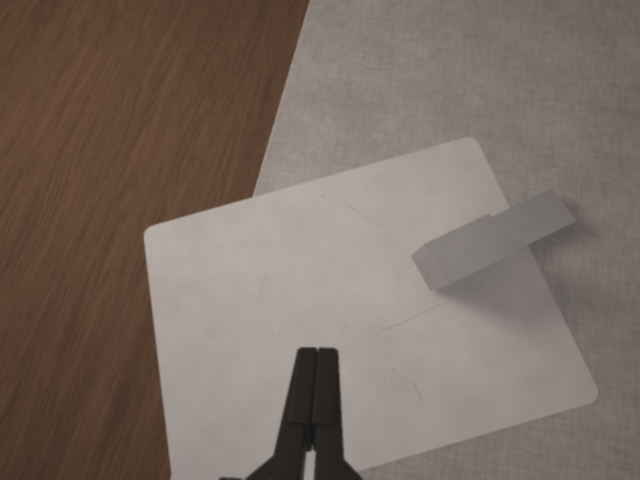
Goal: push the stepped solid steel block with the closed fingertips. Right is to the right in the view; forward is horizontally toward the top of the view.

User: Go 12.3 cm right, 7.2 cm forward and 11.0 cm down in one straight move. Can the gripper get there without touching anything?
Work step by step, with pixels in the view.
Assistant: Path of the gripper's tip: [318, 360] to [470, 255]
Height above the table: 14.0 cm to 2.9 cm
After 14.3 cm, a finger hits the stepped solid steel block at [459, 277].
Answer: No.
